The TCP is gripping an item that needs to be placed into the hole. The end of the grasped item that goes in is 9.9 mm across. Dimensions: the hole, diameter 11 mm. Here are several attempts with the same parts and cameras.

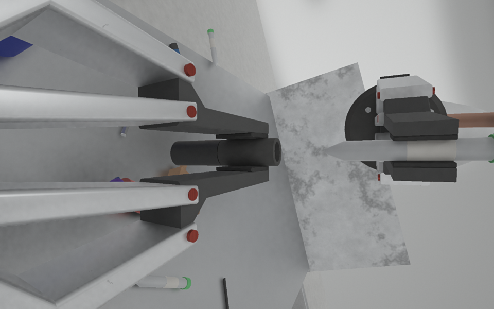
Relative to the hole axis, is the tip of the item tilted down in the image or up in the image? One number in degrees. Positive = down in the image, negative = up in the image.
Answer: 0
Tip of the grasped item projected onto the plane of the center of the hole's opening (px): (277, 151)
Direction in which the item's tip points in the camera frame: [-0.92, 0.01, 0.39]

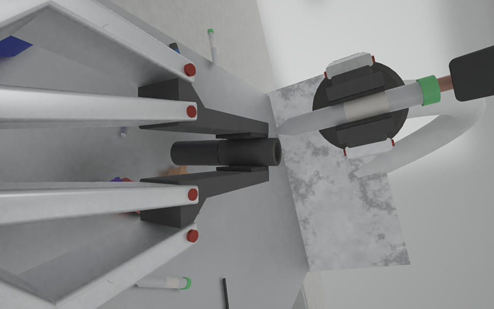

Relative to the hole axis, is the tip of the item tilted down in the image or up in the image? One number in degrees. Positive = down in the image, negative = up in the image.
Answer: +12
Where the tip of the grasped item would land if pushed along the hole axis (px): (274, 131)
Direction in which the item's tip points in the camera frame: [-0.89, 0.22, 0.39]

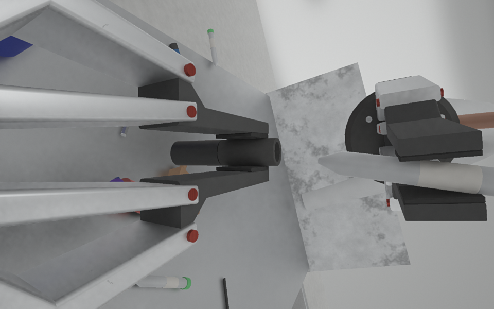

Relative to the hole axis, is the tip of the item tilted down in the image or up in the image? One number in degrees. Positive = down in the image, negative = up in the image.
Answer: -7
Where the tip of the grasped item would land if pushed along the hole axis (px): (260, 160)
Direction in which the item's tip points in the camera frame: [-0.93, -0.12, 0.35]

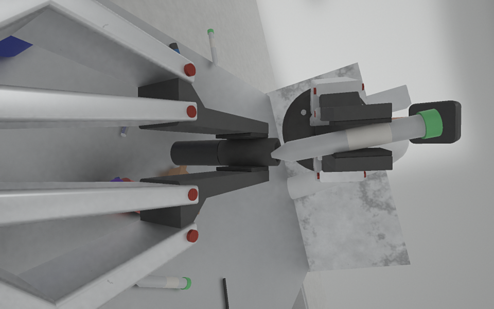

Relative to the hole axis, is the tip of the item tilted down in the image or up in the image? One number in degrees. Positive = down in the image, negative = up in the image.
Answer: +11
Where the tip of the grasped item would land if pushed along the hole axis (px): (269, 155)
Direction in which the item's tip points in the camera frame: [-0.95, 0.19, 0.25]

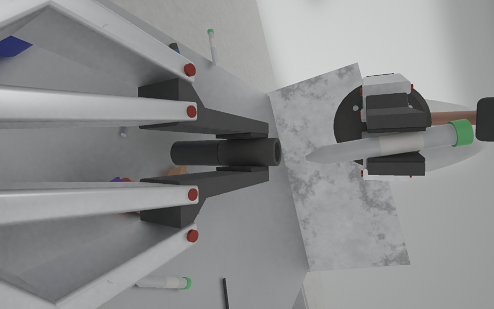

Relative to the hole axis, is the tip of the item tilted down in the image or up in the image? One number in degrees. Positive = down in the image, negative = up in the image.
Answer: +9
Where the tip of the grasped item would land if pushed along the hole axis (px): (278, 158)
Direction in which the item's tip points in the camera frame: [-0.94, 0.17, 0.29]

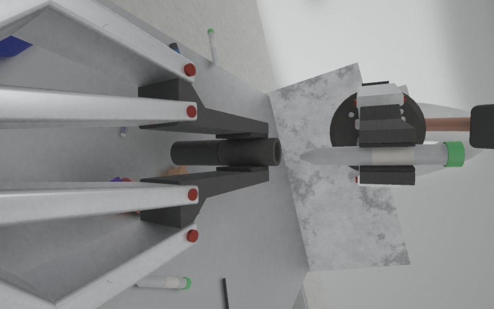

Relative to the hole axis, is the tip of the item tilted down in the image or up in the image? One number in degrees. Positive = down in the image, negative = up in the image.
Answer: +1
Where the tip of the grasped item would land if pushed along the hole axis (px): (280, 157)
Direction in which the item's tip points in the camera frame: [-0.93, 0.02, 0.36]
